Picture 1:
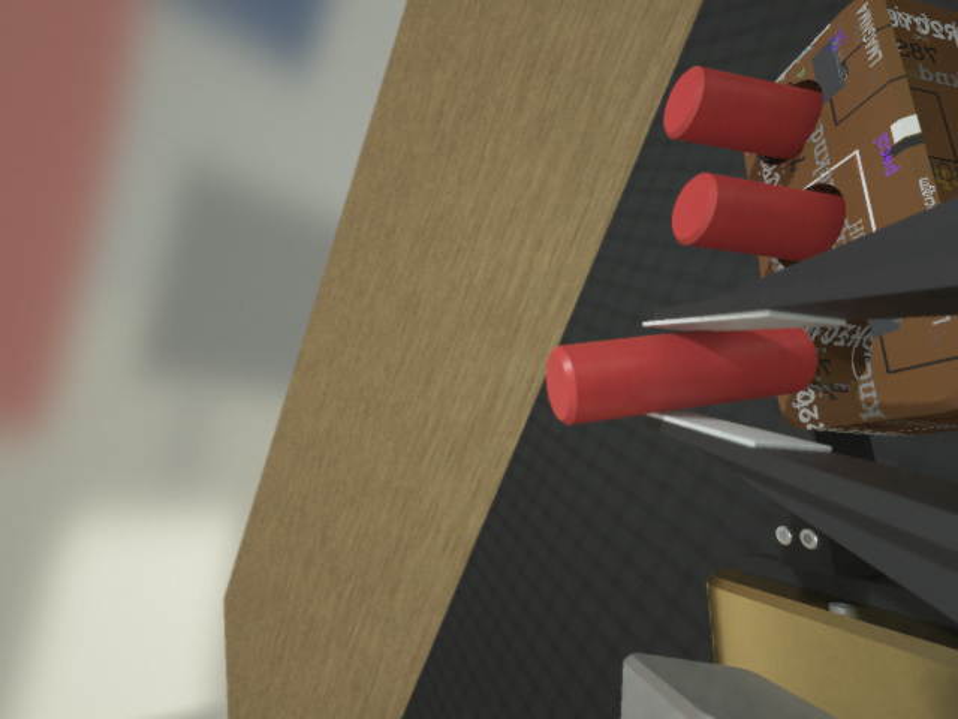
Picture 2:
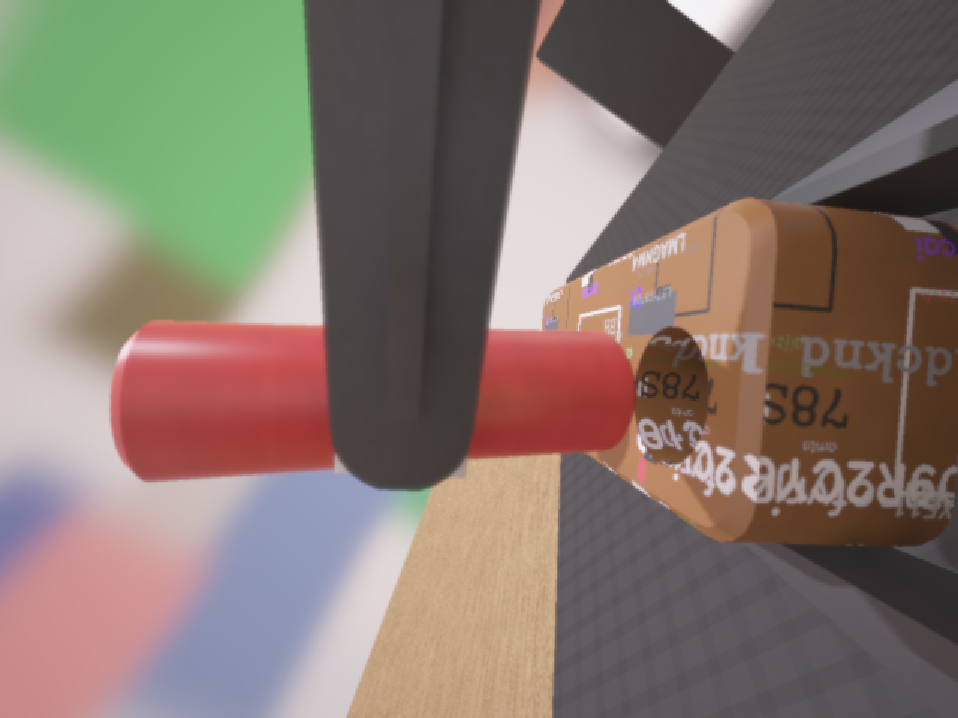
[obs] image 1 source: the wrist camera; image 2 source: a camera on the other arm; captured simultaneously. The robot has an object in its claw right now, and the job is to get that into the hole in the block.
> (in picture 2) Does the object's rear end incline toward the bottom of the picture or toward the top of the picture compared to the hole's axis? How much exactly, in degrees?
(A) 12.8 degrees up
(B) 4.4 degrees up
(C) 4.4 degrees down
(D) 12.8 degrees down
C
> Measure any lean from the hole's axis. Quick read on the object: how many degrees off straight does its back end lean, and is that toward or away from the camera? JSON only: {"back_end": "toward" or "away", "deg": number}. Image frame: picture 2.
{"back_end": "toward", "deg": 11.0}
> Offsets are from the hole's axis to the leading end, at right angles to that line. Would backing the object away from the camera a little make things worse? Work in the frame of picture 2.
No
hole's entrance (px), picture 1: [826, 348]
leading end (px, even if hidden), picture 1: [788, 356]
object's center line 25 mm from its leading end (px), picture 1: [689, 369]
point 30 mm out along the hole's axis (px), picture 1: [712, 335]
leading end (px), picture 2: [604, 390]
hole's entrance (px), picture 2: [665, 395]
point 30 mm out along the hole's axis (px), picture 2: [471, 382]
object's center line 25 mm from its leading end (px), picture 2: [431, 394]
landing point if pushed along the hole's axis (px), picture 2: [677, 394]
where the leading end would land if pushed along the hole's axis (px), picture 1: [830, 361]
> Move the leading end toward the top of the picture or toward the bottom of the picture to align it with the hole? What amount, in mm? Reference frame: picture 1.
up, 3 mm
